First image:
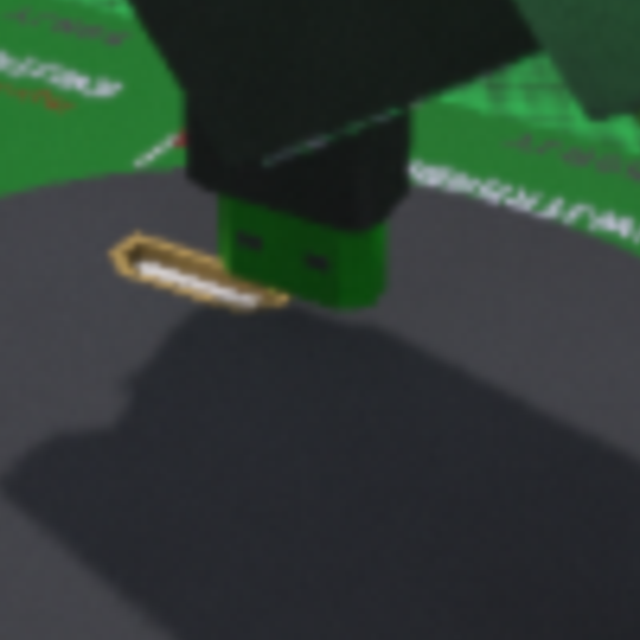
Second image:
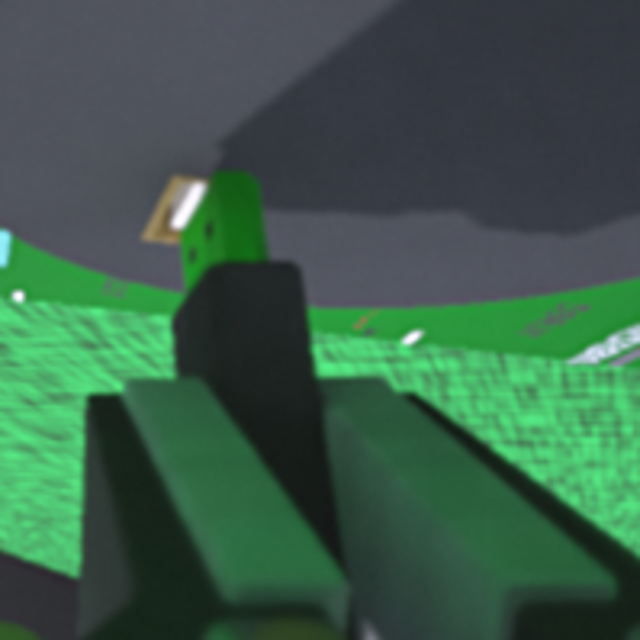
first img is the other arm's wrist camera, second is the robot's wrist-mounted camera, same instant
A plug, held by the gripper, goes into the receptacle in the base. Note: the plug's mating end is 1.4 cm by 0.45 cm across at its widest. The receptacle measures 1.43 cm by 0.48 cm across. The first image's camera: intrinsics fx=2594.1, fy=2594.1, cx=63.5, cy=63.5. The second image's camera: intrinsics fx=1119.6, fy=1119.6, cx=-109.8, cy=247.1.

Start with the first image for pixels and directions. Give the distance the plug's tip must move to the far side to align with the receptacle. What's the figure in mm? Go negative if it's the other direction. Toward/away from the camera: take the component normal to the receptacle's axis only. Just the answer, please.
5.1
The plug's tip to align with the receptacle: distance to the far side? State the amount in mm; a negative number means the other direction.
5.1
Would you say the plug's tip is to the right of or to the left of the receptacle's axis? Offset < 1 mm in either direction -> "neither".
right
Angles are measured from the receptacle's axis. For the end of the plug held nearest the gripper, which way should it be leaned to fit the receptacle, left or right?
right
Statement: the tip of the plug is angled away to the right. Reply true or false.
true
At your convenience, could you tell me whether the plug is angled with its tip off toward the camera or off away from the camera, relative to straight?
Away
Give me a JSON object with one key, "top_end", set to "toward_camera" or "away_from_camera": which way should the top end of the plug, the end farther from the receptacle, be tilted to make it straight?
{"top_end": "away_from_camera"}
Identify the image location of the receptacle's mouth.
(198, 275)
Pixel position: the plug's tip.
(296, 282)
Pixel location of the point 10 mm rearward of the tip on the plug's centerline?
(296, 177)
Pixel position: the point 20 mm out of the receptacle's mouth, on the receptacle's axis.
(209, 55)
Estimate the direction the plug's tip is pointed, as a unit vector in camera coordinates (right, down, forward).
[0.04, 0.87, 0.49]
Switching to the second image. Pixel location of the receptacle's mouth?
(189, 213)
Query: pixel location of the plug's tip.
(219, 200)
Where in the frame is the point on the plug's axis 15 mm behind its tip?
(238, 354)
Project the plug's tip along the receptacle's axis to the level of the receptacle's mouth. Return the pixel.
(220, 175)
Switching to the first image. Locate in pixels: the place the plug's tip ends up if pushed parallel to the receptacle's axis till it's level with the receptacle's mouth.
(294, 311)
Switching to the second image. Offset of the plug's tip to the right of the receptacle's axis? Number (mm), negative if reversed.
2.8
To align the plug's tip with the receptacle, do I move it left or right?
left
